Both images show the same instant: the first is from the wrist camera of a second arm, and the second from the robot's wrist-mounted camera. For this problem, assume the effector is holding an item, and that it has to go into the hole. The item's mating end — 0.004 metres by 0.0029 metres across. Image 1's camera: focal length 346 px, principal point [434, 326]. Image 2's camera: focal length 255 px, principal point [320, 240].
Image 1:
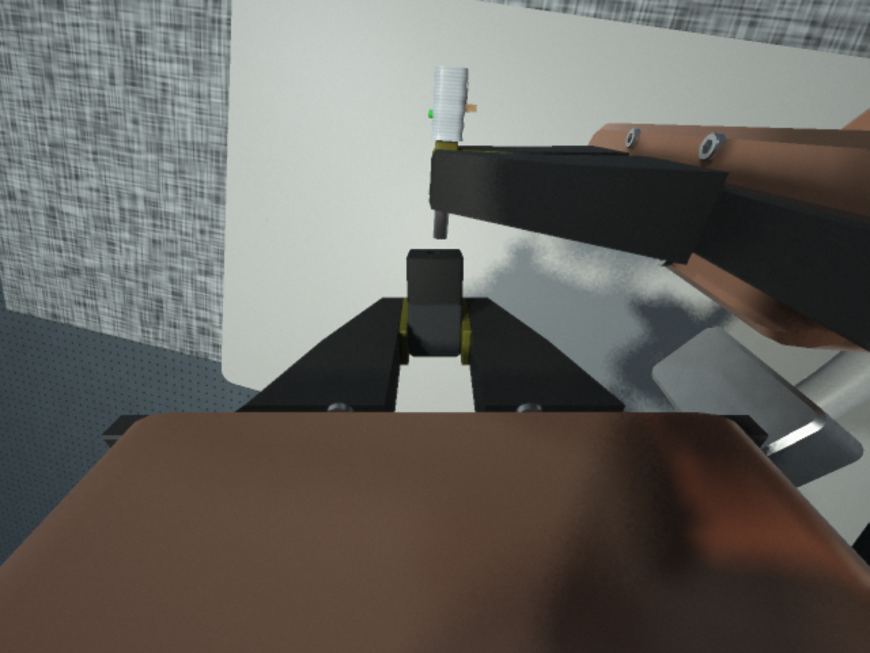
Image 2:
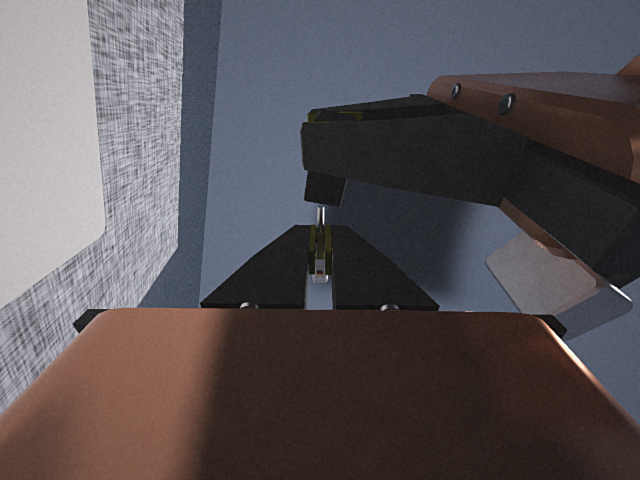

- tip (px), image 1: [440, 238]
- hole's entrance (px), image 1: [434, 252]
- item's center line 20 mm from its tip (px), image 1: [445, 157]
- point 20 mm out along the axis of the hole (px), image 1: [434, 174]
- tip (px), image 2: [320, 206]
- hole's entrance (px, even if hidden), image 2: [322, 195]
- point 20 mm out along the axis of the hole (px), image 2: [315, 236]
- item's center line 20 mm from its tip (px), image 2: [320, 247]
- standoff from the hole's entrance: 4 mm
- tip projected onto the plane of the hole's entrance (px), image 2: [322, 197]
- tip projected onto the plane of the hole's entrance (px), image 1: [439, 252]
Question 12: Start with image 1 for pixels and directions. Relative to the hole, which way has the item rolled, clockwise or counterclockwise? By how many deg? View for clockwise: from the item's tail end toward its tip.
2° clockwise
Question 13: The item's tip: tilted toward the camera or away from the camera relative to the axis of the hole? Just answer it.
away
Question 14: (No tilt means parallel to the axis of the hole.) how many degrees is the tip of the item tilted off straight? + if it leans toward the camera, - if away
-9°
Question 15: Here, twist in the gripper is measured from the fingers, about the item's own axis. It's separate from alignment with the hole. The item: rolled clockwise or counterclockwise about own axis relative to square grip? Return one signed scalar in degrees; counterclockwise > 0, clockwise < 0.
0
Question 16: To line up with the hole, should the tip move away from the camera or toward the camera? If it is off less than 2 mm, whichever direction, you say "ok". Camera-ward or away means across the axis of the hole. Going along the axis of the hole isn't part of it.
ok
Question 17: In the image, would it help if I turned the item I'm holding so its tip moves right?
Yes
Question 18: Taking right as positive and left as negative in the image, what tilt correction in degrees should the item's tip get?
4°
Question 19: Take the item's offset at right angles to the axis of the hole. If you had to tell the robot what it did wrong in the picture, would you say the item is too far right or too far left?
I'd say it's too far right.
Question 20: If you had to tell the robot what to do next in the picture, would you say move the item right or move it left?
I'd say move it left.
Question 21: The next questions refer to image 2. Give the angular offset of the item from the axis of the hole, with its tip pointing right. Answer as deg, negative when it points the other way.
-9
